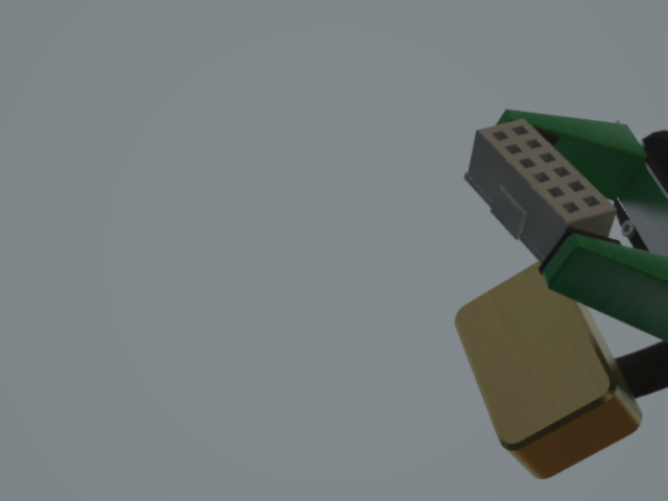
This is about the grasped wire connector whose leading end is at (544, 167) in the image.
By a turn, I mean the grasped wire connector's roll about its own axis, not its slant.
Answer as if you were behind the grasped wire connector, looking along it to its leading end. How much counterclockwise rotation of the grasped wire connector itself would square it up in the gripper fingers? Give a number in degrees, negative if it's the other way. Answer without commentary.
+15.9
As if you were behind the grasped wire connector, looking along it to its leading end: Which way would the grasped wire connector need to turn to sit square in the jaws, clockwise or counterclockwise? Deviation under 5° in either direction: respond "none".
counterclockwise
